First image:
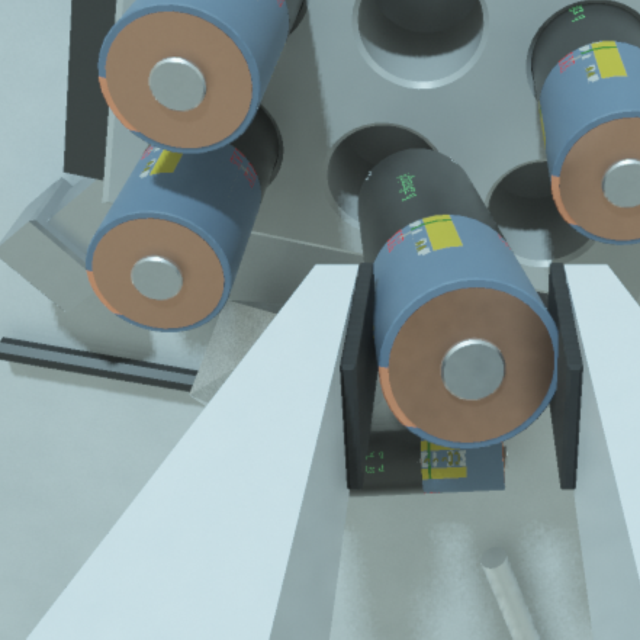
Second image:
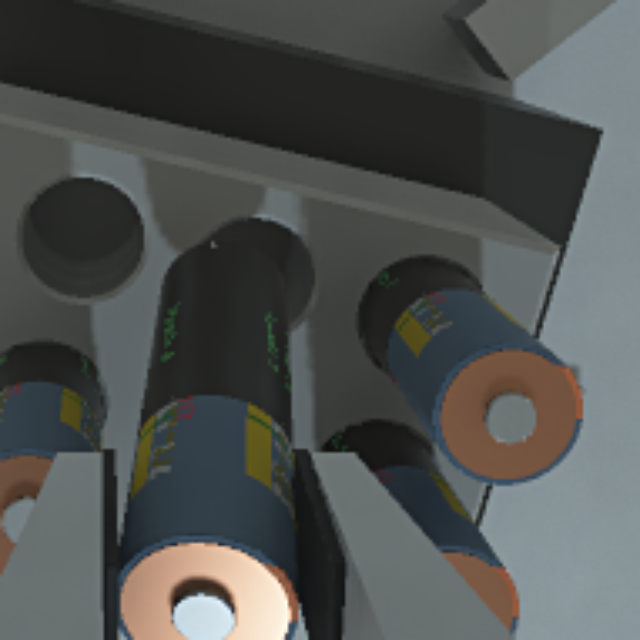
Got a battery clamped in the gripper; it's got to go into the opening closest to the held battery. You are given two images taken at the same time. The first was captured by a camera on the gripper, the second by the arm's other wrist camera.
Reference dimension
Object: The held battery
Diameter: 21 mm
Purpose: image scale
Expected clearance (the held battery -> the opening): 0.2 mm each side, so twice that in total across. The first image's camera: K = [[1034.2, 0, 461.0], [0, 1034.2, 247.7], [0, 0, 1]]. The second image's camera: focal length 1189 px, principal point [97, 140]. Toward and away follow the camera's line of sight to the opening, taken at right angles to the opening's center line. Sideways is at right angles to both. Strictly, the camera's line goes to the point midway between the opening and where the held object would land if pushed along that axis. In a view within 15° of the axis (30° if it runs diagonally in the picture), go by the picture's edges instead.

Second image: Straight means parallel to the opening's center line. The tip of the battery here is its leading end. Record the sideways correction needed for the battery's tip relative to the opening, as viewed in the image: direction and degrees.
Left, 12°
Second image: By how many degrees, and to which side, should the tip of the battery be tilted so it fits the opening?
12° to the left
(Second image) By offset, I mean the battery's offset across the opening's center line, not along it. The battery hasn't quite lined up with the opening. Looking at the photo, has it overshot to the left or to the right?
It has overshot to the left.
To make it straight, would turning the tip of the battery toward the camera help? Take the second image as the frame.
No
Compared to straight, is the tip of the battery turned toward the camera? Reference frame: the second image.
Yes
